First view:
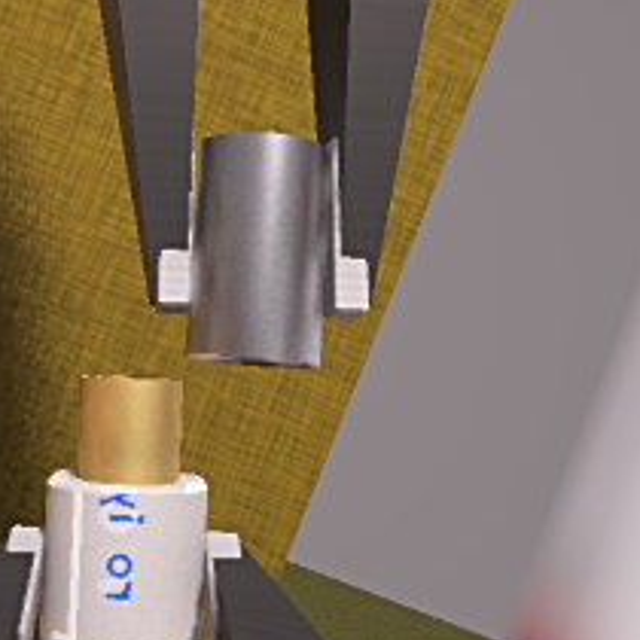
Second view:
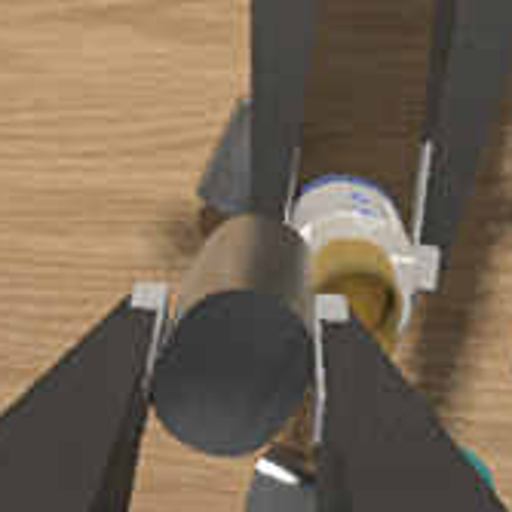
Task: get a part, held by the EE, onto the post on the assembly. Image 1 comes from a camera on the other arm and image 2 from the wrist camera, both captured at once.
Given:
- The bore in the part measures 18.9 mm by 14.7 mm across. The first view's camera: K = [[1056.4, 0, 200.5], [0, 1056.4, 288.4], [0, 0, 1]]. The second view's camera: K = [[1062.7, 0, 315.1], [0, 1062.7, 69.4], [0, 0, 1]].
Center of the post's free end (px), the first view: [132, 377]
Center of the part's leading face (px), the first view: [253, 363]
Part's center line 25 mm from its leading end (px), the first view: [265, 186]
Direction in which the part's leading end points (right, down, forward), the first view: [-0.07, 0.99, -0.10]
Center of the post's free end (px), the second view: [353, 321]
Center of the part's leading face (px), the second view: [249, 284]
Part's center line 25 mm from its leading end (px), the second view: [235, 356]
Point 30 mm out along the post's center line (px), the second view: [369, 410]
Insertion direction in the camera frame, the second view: [-0.03, -0.13, 0.99]
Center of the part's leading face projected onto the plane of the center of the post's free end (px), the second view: [249, 278]
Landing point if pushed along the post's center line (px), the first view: [252, 382]

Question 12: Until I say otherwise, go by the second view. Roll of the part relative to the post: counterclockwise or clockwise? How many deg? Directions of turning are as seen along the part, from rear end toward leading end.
Clockwise, 20.1 degrees

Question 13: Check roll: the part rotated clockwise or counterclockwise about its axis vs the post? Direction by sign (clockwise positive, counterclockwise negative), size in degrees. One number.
20.1

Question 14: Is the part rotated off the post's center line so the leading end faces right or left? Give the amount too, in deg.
Right, 2.4 degrees

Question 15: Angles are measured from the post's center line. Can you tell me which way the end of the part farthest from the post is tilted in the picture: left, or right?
Left

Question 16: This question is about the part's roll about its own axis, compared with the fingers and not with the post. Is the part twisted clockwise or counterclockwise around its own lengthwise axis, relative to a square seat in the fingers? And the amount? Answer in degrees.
Clockwise, 24.8 degrees

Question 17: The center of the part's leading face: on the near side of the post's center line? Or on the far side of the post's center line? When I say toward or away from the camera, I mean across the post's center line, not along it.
Near side

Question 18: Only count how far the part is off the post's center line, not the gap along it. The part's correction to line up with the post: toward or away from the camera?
Away

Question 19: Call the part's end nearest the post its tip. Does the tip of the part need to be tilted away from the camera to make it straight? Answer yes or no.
yes

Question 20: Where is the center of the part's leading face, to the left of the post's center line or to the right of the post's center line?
Left

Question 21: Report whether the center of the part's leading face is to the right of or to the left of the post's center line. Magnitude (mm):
Left, 15 mm

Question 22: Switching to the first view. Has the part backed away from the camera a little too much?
No

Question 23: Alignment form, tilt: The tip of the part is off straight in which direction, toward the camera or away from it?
The tip is off straight by 2.3° toward the camera.
